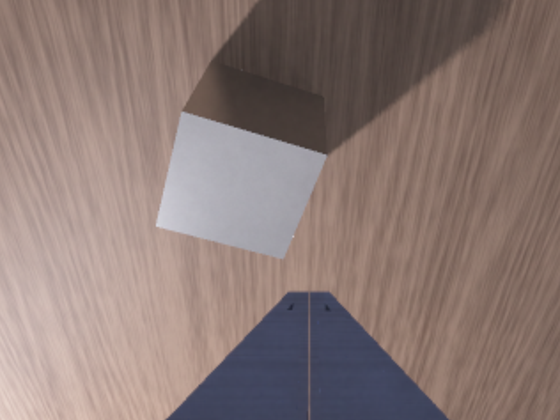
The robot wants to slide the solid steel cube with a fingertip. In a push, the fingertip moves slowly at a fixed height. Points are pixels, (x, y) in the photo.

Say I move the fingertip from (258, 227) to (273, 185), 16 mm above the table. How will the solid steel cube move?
It slides, and turns counterclockwise by about 20° (seen from above).
